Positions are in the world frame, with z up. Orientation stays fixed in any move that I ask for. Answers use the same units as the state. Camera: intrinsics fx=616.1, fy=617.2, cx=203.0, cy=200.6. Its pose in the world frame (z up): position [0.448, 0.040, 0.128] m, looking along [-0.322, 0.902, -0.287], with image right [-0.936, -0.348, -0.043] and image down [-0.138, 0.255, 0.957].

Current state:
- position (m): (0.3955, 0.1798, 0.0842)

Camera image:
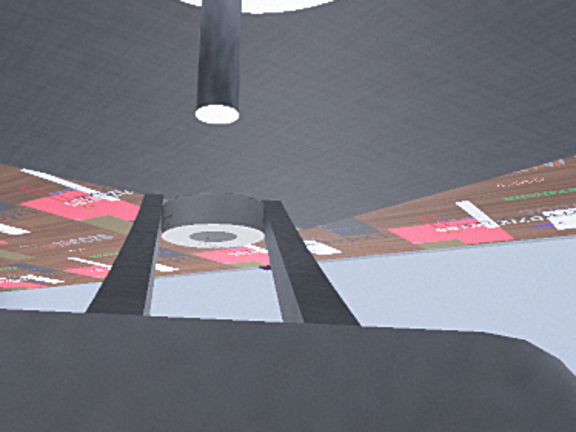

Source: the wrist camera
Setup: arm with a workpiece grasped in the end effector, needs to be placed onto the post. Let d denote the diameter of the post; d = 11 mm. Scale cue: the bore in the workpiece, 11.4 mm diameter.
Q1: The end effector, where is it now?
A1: (0.3955, 0.1798, 0.0842)

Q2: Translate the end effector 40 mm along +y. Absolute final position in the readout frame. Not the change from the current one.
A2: (0.3955, 0.2198, 0.0842)

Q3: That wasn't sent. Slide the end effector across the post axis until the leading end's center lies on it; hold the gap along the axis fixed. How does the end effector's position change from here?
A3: (-0.0013, 0.0033, 0.0000)
